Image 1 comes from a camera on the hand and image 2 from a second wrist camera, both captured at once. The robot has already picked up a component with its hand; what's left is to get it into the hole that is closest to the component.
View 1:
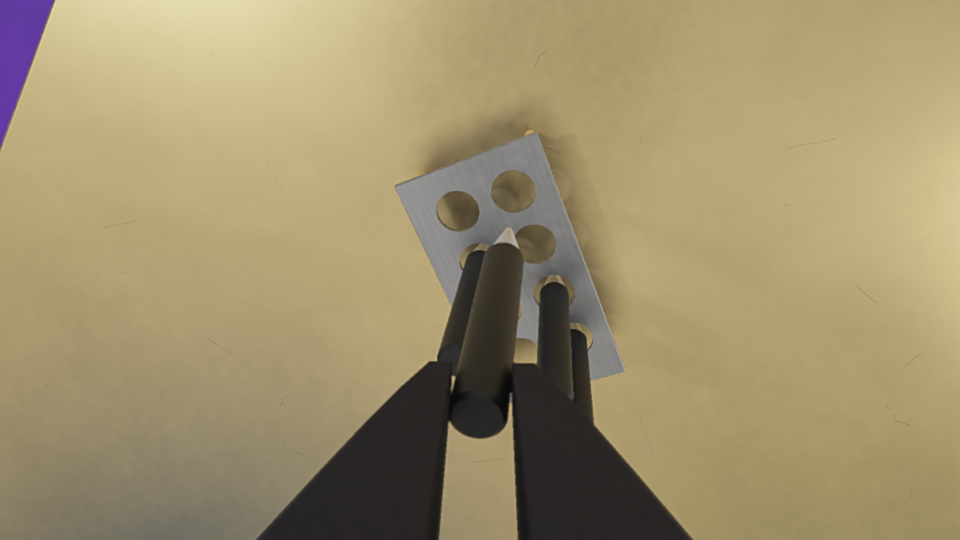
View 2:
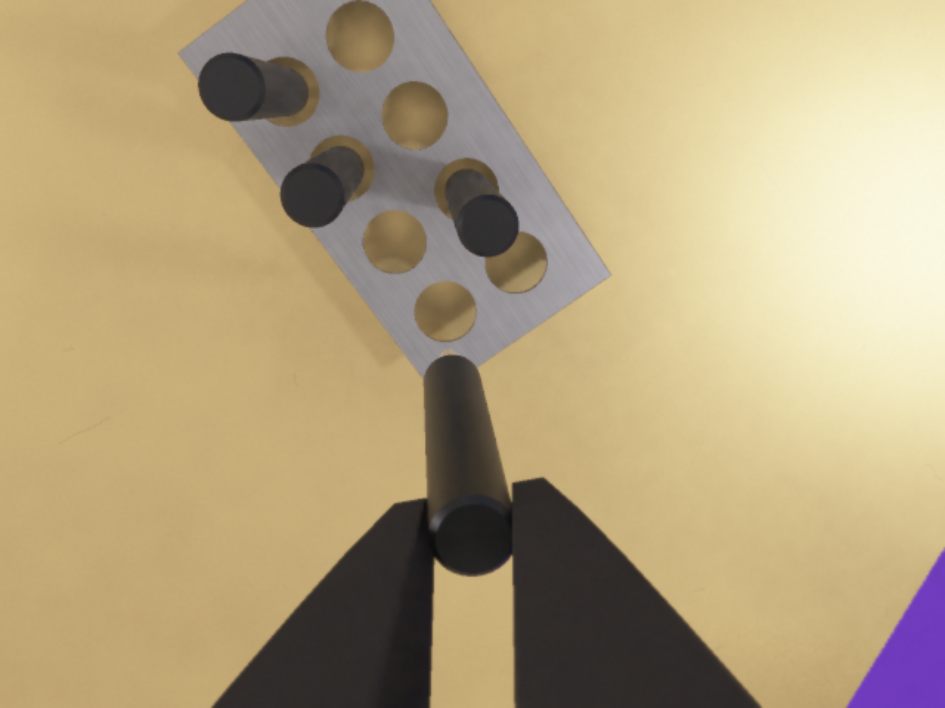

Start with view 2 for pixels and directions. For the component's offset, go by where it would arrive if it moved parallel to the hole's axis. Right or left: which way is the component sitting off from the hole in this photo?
left
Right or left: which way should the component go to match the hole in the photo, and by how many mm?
Right, 1 mm
